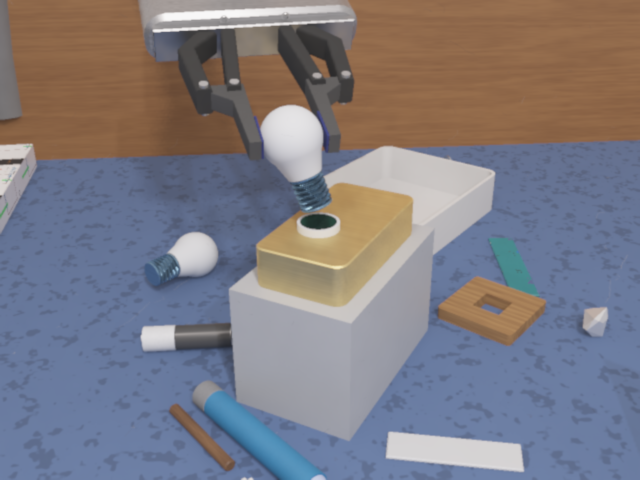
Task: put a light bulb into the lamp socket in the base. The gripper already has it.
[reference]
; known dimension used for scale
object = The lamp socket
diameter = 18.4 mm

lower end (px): (316, 205)
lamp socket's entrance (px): (318, 221)
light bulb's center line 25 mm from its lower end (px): (299, 158)
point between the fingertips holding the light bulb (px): (295, 147)
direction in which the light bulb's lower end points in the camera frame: [0.33, 0.87, 0.36]
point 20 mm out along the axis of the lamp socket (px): (318, 184)
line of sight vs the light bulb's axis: 71°
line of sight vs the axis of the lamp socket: 64°
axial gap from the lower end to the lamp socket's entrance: 9.0 mm
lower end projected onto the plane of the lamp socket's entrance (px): (317, 222)
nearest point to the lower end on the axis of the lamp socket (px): (318, 204)
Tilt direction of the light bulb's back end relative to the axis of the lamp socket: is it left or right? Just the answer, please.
left
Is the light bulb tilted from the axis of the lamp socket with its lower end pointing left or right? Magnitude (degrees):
19° right
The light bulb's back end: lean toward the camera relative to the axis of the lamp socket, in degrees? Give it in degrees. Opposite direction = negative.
-5
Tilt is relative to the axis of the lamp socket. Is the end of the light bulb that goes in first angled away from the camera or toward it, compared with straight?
toward
